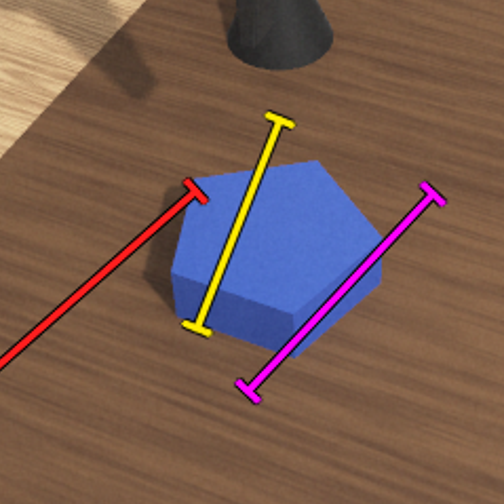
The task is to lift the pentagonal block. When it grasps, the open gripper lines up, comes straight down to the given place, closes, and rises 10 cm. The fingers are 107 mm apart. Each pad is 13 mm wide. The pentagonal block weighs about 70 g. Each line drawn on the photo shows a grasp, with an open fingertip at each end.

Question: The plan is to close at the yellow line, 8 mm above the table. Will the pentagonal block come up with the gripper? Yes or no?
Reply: Yes
